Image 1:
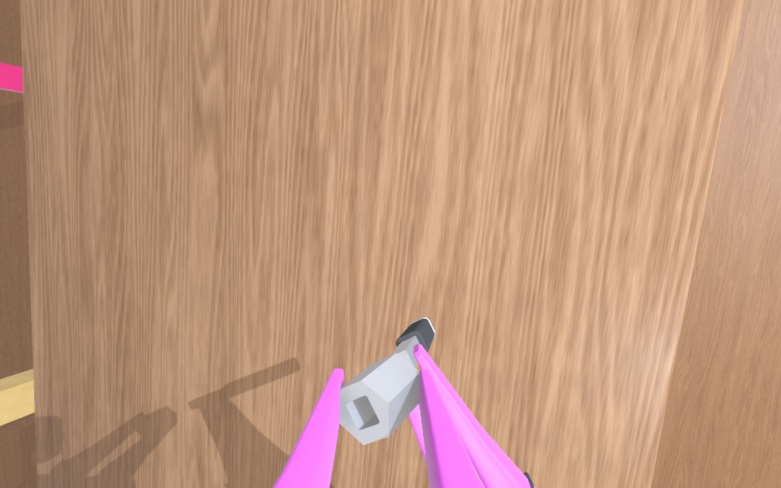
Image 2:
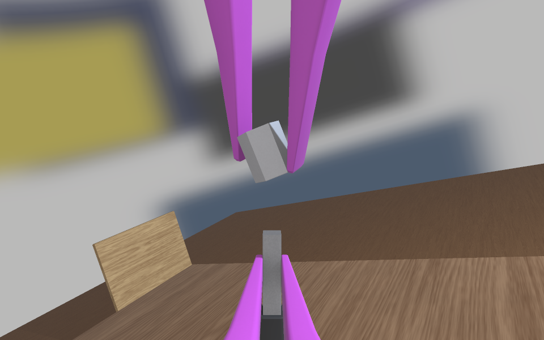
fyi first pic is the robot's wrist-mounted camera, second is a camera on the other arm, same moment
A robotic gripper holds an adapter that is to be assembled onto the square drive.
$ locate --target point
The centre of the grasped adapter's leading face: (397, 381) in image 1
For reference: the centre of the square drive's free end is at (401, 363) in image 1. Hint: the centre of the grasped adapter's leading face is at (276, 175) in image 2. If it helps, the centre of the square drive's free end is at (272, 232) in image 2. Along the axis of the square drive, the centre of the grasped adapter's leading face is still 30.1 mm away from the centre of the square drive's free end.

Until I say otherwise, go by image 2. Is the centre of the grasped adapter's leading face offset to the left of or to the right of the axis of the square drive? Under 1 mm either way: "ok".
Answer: right

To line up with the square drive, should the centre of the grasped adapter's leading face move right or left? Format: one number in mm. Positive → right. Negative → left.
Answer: -2.2

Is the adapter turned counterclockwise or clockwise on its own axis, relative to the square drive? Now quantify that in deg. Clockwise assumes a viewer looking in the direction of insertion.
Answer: counterclockwise, 0.5°

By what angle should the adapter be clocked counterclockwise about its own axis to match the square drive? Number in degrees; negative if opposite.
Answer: -0.5

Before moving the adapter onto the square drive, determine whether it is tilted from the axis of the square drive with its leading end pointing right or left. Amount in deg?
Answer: right, 21.8°

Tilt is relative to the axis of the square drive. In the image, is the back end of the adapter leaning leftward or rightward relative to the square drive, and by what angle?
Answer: Leftward, 21.8°

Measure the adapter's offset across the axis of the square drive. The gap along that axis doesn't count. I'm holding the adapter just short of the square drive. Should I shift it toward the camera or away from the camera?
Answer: I should shift it away from the camera.

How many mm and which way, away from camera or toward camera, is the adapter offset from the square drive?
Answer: 1.2 mm toward the camera.

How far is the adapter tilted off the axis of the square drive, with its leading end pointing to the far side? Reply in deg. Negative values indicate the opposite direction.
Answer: 1.5

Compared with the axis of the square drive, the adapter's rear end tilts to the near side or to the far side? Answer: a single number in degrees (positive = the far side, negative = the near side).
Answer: -1.5
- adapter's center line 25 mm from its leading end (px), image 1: (362, 412)
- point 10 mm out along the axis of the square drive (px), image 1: (397, 368)
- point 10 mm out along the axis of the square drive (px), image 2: (272, 213)
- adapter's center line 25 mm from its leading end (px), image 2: (258, 129)
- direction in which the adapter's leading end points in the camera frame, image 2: [0.37, 0.93, 0.07]
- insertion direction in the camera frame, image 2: [0.00, 1.00, 0.05]
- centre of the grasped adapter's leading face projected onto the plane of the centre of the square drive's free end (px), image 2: (276, 233)
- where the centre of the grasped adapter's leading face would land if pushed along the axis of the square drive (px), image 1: (406, 364)
